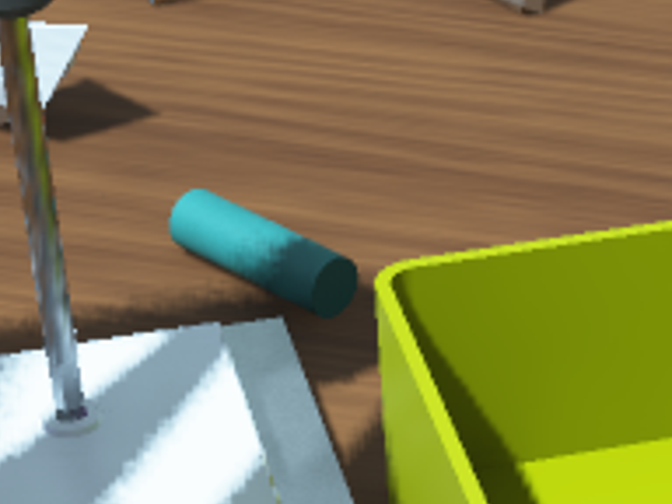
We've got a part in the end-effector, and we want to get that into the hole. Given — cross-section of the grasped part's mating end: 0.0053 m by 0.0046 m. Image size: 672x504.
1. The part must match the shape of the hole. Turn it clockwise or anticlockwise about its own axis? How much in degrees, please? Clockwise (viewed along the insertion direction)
Can't tell exactly from this view: somewhere between 5° clockwise and 43° anticlockwise. I'd look again from closer, or from another side.
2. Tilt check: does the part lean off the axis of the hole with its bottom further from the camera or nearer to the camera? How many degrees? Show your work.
If it were straight, the part would be seen about 57° from end-on
It's seen about 55° from end-on
Its back end leans 57 - 55 = 2° nearer to the camera, so its bottom points further from the camera
So: 2° further
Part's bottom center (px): (69, 403)
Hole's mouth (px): (71, 413)
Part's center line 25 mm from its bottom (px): (50, 280)
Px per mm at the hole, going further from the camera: 3.2
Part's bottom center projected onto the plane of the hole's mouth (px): (70, 412)
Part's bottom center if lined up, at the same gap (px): (69, 404)
